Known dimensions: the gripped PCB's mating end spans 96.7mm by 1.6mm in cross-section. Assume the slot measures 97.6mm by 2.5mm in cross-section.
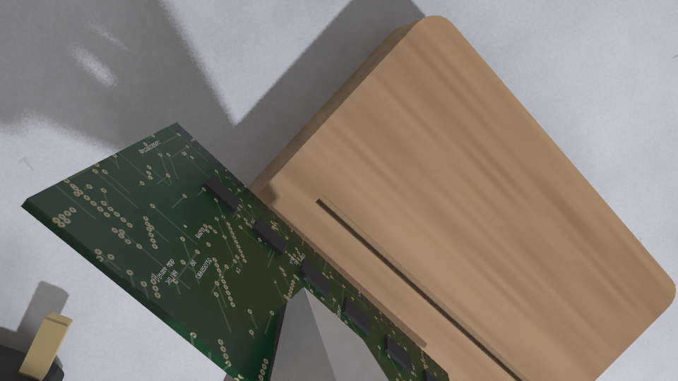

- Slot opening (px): (442, 308)
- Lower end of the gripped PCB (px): (321, 259)
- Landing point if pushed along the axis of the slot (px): (318, 253)
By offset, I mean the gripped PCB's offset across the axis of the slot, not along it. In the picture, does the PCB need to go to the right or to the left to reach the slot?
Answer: It needs to go to the right.
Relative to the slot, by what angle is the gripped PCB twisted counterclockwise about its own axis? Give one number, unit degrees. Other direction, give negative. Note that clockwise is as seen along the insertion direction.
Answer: -1
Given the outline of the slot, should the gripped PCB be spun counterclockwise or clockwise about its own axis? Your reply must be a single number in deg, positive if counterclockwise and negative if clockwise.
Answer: 1
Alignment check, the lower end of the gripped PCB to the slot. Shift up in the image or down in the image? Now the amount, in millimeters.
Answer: 18.9 mm down
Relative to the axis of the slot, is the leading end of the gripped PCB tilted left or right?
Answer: Right
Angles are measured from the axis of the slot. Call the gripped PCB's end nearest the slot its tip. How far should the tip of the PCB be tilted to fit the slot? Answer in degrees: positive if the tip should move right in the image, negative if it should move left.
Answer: -13°
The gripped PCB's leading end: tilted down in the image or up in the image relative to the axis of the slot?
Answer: Up
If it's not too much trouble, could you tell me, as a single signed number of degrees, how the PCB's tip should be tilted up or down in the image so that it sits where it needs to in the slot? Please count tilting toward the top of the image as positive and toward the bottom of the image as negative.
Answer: -7°
